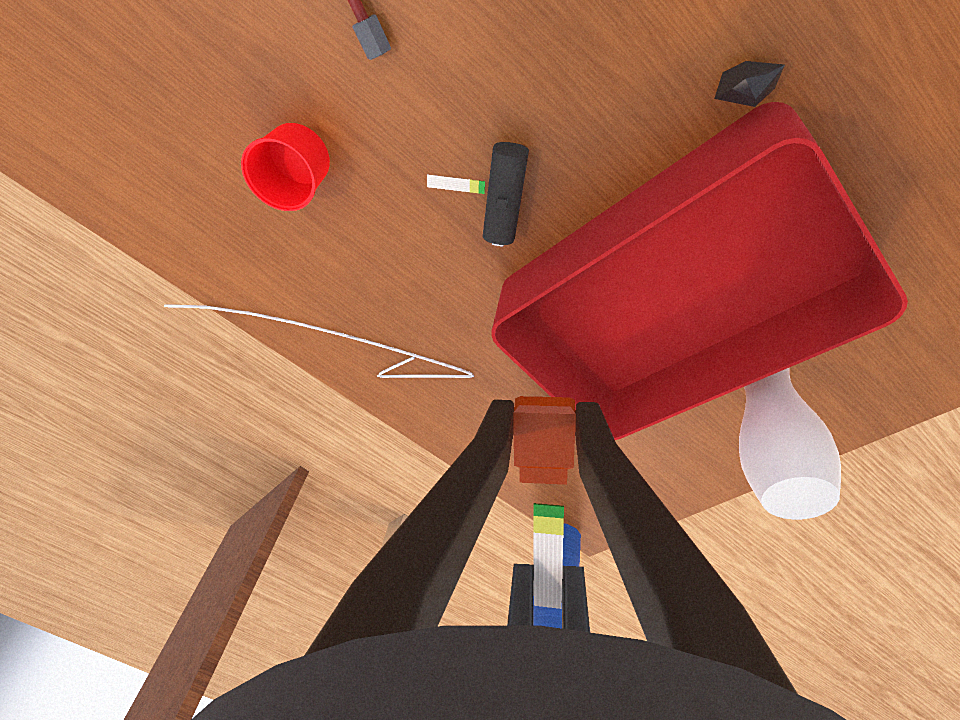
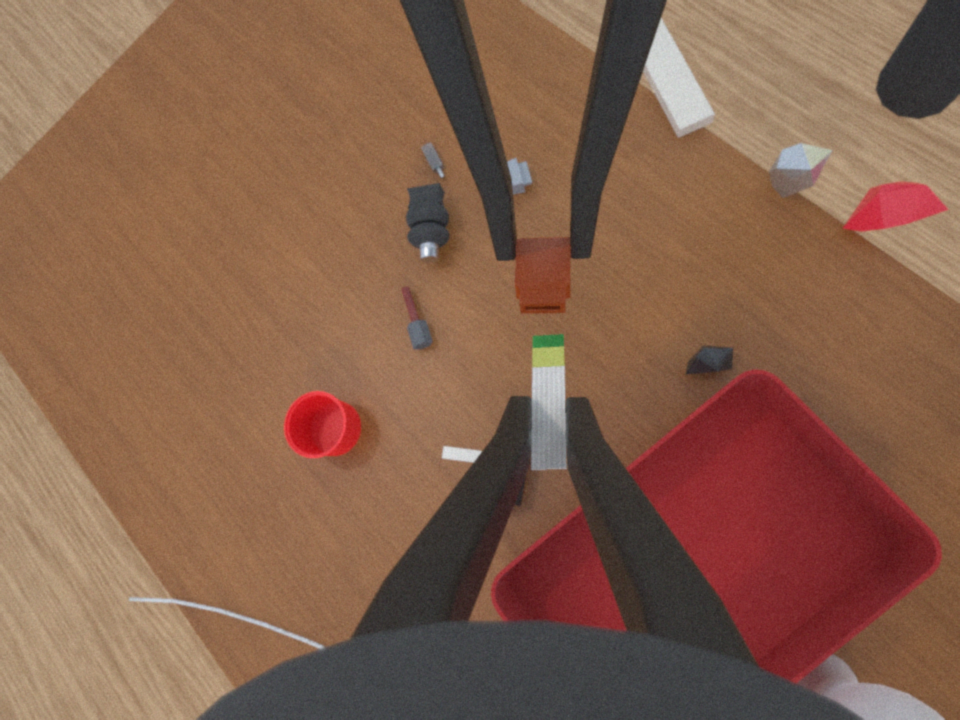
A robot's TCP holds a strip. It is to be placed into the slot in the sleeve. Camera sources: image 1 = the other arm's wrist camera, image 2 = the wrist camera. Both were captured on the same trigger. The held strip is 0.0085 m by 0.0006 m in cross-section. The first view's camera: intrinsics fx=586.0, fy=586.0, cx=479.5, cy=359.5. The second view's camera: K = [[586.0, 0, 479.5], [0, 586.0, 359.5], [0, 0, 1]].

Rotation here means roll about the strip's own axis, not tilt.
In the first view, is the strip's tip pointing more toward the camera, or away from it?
toward

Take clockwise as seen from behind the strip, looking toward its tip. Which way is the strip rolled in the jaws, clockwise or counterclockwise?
counterclockwise

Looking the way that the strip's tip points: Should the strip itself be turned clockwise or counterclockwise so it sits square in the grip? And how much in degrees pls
clockwise, 6°

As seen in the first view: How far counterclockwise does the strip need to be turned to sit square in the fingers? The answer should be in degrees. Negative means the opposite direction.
6

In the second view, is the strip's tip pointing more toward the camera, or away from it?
away
